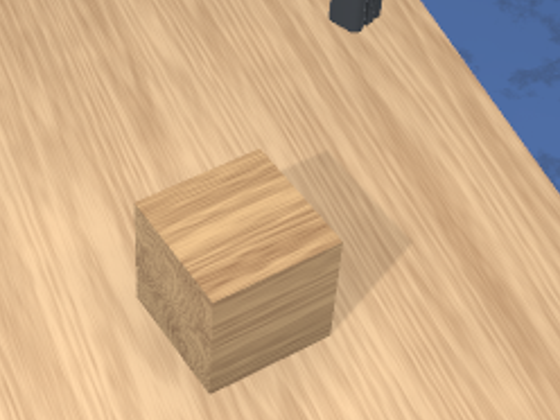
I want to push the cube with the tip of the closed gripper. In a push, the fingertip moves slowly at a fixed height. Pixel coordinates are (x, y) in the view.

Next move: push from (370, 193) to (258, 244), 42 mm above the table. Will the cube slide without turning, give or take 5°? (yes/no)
yes

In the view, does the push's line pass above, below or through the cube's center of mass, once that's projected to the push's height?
Through it

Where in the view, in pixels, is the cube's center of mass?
(235, 270)
